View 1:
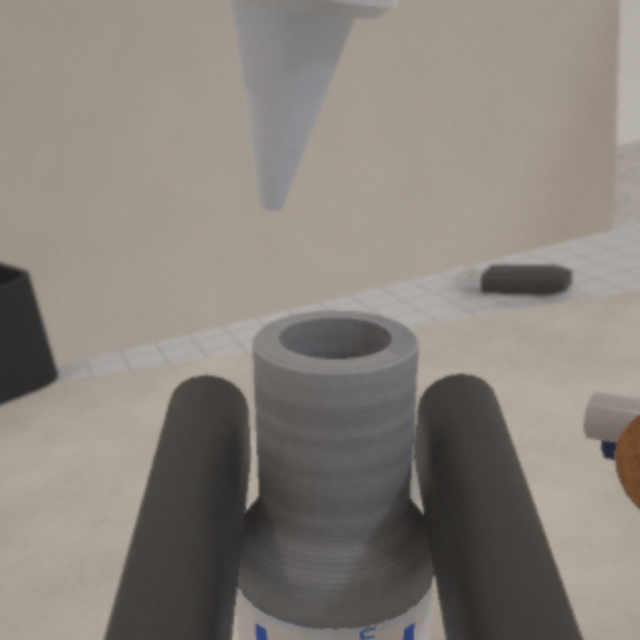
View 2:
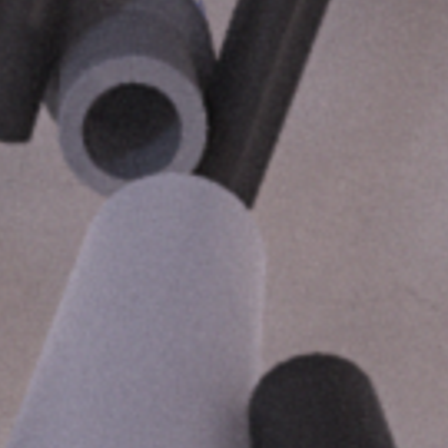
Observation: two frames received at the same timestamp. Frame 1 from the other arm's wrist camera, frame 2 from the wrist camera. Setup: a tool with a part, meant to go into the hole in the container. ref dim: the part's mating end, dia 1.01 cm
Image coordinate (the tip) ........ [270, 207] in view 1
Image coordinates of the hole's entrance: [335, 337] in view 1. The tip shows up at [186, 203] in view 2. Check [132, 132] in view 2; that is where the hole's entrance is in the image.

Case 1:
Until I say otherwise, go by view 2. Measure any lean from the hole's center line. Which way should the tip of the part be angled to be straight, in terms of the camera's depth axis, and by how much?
Toward the camera, 4.7°
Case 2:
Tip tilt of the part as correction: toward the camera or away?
As correction, the tip should be tilted 4.7° toward the camera.
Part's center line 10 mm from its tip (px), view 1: [284, 85]
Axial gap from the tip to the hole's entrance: 11.6 mm
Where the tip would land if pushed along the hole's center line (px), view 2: [179, 163]
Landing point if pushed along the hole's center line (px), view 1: [274, 331]
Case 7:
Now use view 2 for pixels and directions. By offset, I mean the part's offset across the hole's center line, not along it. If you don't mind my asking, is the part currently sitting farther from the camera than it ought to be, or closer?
farther
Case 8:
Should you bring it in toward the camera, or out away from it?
In toward the camera
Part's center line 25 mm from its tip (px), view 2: [166, 295]
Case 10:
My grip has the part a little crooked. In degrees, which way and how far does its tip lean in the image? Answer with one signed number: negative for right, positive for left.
-6.9°
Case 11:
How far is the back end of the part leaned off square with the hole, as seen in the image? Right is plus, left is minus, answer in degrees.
-6.9°
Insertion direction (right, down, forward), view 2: [-0.02, -0.53, 0.85]
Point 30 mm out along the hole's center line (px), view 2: [144, 245]
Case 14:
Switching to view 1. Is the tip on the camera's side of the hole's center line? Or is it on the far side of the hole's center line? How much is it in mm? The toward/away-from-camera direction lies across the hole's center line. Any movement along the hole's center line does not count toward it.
1.8 mm to the far side
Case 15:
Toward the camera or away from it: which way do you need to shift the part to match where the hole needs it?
Toward
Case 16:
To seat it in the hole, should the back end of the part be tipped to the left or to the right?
left
